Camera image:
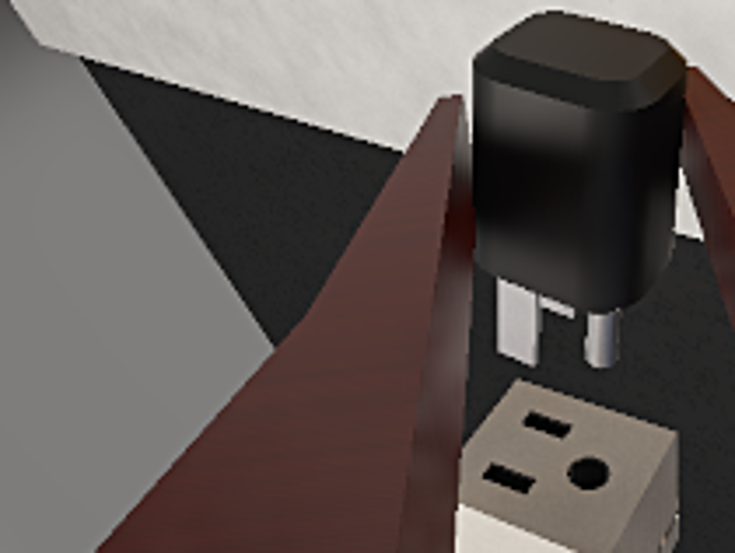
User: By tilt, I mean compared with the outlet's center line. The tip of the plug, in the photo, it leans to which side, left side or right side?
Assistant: left
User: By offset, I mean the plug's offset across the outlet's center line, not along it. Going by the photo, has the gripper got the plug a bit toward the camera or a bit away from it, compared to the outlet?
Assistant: A bit away from the camera, 1.7 mm.
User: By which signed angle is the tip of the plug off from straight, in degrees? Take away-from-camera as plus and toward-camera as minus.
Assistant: +2°
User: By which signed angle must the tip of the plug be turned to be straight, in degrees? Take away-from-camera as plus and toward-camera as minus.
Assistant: -2°
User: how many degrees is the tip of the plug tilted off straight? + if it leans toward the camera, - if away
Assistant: -2°
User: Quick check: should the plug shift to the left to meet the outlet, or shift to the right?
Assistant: It should shift to the left.
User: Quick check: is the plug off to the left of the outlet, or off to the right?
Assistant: It's off to the right.
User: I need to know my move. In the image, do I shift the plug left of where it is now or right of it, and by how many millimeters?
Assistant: Left of it, 3.0 mm
